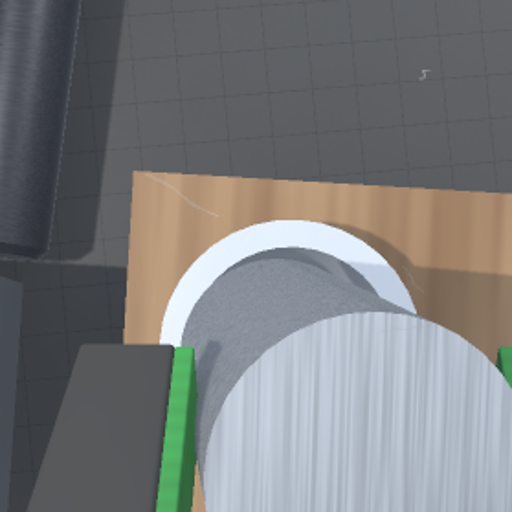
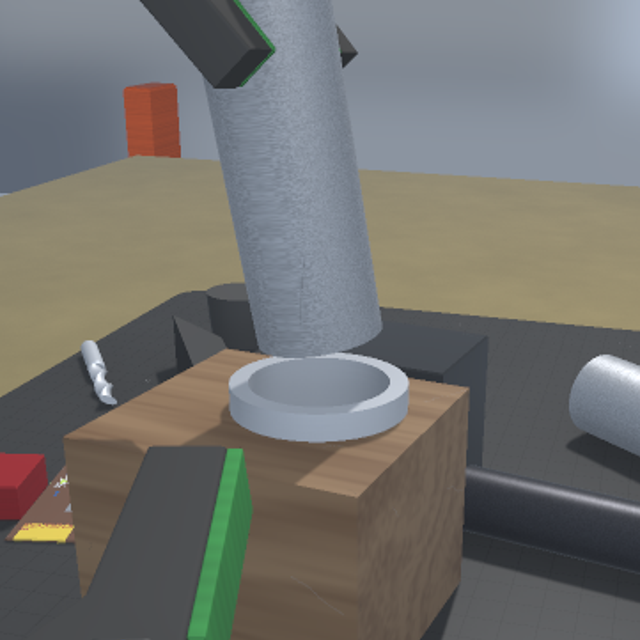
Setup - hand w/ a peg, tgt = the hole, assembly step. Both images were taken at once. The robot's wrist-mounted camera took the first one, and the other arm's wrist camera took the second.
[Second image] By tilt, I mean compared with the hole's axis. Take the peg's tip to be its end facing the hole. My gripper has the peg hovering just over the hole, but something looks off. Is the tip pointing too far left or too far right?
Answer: Too far right.
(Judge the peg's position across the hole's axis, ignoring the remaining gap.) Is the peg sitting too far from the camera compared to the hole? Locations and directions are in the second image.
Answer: Yes
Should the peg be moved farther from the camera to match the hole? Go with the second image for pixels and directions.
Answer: No
